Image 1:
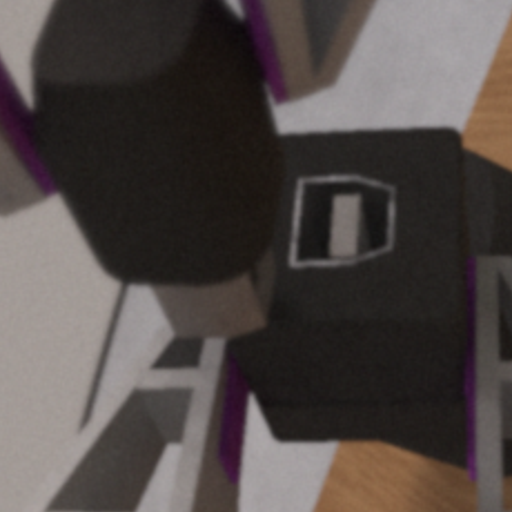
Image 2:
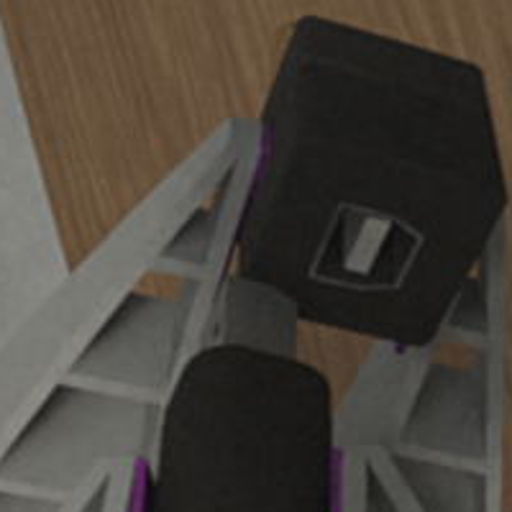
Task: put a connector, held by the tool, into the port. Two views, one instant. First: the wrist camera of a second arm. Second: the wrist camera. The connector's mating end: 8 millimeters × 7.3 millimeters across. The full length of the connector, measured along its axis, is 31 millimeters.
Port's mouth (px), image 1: [343, 219]
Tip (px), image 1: [228, 296]
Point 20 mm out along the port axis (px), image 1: [307, 55]
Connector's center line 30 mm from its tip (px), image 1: [121, 28]
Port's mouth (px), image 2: [367, 251]
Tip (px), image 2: [250, 312]
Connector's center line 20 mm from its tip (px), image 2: [243, 472]
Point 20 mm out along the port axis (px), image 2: [375, 405]
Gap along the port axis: 2 mm
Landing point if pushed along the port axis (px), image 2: [250, 297]
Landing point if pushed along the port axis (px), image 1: [234, 310]

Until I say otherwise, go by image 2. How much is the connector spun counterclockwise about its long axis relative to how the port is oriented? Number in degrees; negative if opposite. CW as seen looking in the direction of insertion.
-4

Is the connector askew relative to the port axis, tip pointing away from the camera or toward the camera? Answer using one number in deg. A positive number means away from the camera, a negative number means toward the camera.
0

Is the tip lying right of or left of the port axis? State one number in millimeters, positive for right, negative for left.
-11

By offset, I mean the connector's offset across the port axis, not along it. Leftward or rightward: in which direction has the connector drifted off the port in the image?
Leftward

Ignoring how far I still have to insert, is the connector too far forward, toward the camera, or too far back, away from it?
It's too far back.

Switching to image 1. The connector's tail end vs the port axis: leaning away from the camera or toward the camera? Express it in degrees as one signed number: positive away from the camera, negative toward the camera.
0
